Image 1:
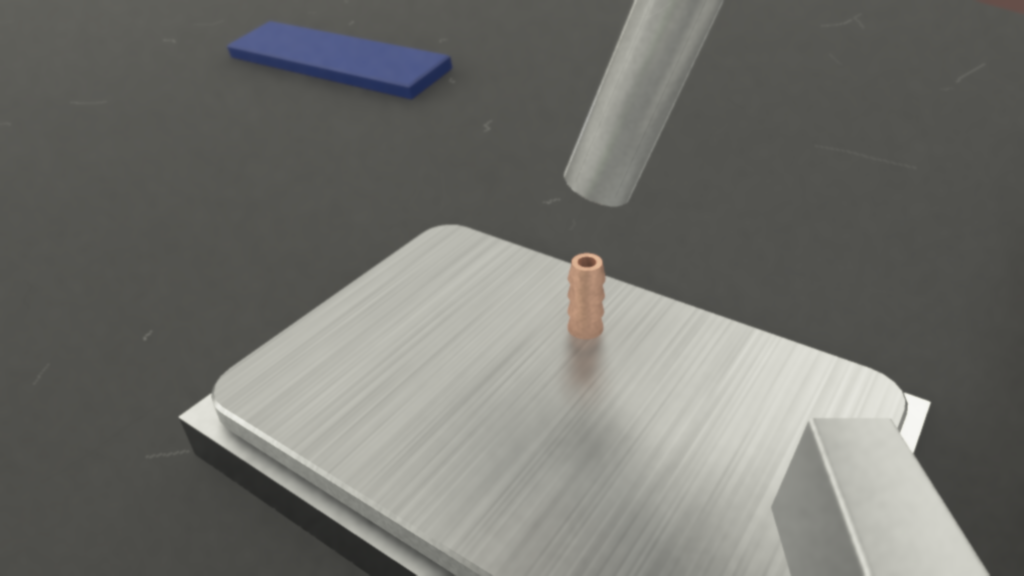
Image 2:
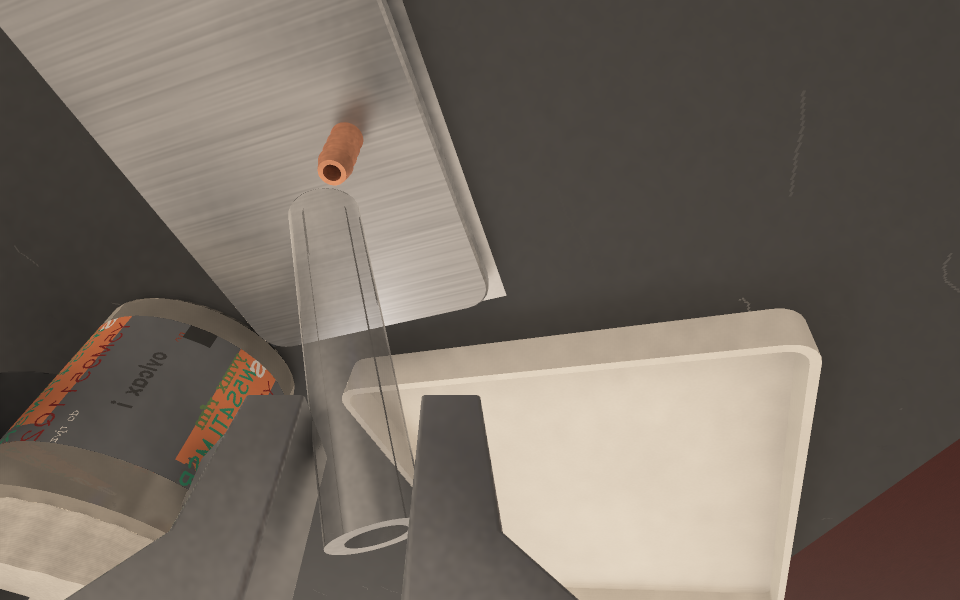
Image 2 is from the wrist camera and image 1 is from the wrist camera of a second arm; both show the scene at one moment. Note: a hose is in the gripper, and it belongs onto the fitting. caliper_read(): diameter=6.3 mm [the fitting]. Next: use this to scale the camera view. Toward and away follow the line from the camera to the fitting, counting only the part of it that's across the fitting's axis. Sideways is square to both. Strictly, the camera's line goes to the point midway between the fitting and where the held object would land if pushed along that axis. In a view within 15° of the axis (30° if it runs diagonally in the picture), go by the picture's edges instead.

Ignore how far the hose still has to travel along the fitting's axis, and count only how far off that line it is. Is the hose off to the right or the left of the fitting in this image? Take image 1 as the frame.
The right

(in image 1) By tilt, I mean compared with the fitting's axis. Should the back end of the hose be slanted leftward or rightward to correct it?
It should be slanted leftward.

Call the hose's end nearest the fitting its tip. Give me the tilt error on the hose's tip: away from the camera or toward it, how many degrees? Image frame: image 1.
Toward the camera, 3°

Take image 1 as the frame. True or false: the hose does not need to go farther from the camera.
True

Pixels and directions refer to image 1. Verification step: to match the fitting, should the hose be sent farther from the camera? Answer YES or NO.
NO
